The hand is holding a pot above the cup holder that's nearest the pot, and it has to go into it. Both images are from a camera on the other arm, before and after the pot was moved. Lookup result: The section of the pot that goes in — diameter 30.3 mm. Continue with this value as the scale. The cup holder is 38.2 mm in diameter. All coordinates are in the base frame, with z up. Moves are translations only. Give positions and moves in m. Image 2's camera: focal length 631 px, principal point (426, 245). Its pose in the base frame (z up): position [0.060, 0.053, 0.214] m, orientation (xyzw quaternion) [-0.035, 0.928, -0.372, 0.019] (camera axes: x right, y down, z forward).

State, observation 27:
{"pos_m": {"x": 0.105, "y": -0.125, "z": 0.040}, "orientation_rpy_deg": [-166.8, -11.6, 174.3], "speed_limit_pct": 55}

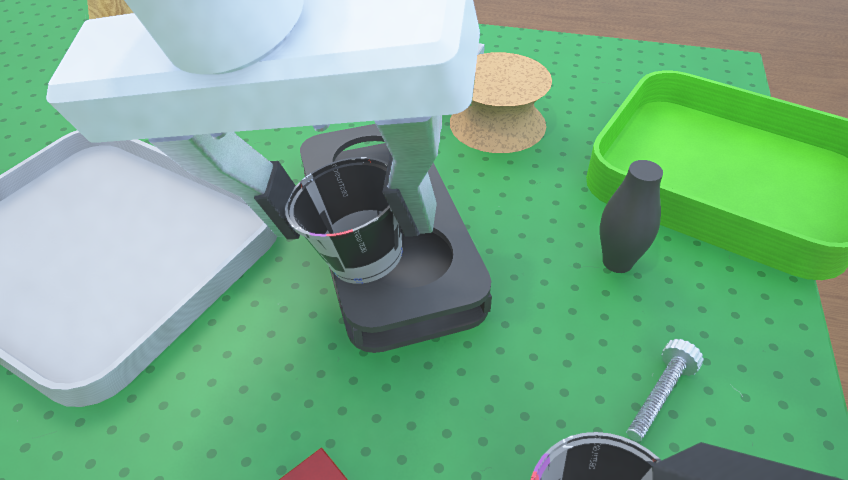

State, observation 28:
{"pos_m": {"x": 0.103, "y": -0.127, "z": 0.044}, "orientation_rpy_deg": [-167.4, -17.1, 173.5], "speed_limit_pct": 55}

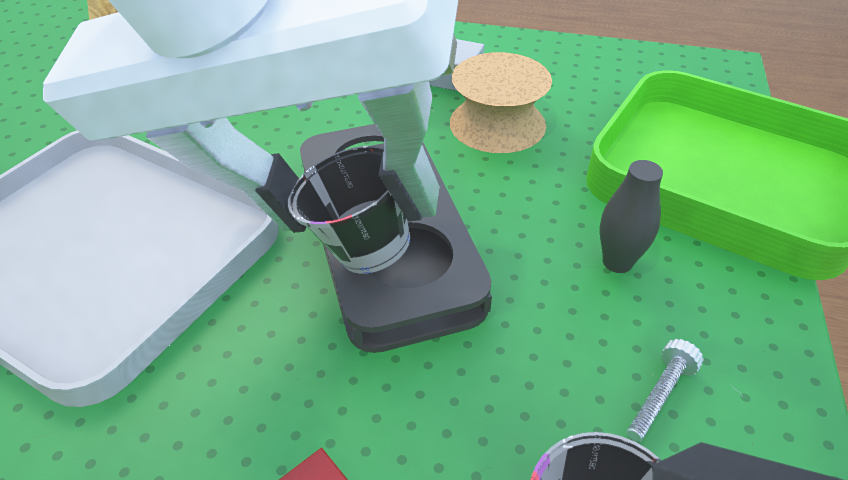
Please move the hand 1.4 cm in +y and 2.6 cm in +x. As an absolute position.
{"x": 0.129, "y": -0.113, "z": 0.044}
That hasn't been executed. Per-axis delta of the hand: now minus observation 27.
{"x": -0.002, "y": -0.002, "z": 0.004}
